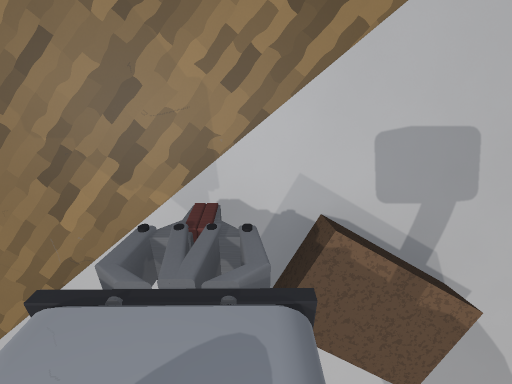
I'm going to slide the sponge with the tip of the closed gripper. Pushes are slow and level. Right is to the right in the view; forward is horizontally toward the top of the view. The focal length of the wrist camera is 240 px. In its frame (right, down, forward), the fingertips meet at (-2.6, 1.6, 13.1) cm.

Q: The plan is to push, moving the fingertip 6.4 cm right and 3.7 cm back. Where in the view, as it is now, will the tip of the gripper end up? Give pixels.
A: (321, 282)

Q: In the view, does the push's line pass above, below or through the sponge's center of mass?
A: Through it

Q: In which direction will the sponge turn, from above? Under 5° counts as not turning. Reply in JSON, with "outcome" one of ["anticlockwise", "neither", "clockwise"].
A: {"outcome": "neither"}

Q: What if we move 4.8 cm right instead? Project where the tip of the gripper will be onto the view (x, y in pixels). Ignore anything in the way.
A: (297, 221)
